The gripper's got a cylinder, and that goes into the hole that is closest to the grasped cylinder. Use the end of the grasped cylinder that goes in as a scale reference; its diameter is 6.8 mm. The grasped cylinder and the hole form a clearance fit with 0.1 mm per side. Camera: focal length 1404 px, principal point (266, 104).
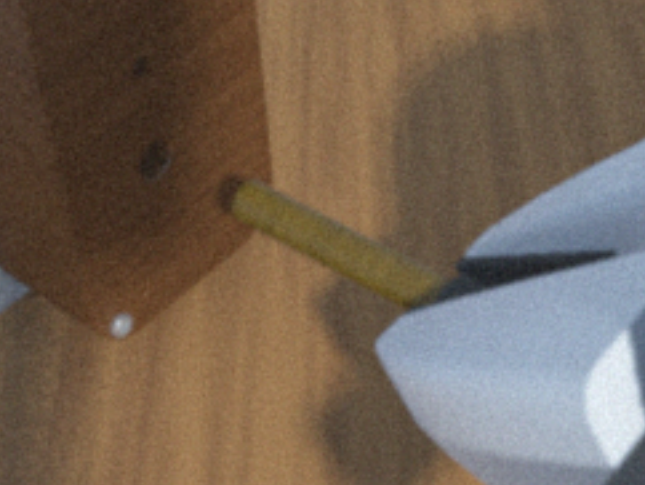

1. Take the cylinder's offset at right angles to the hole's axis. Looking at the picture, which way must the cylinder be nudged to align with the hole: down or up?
Down

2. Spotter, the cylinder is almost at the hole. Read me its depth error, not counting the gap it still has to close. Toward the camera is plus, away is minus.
+2 mm

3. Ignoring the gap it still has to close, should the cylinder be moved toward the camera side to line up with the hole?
No
